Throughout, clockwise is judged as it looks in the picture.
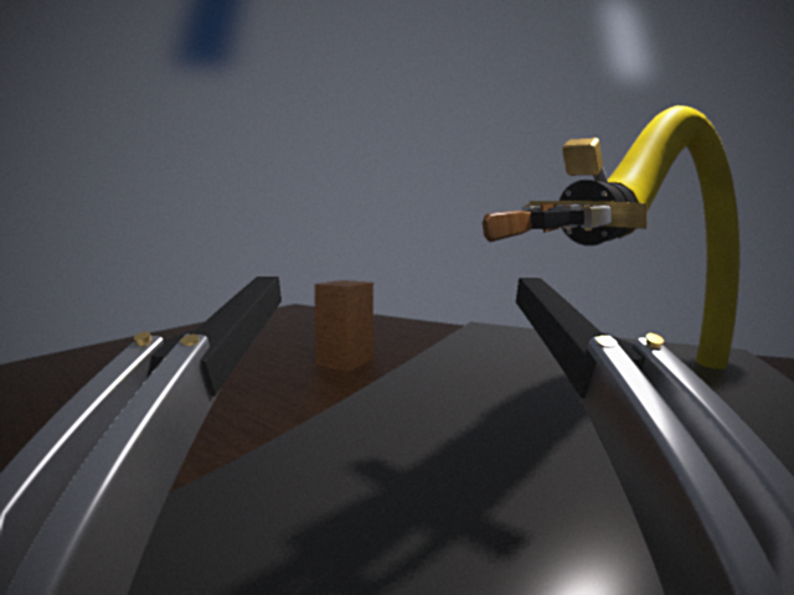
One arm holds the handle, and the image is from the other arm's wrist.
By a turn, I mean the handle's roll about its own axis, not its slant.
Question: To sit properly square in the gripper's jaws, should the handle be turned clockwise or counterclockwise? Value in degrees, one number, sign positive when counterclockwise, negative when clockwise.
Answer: -5
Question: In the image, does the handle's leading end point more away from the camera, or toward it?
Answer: toward
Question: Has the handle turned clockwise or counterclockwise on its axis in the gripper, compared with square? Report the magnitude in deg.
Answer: counterclockwise, 5°
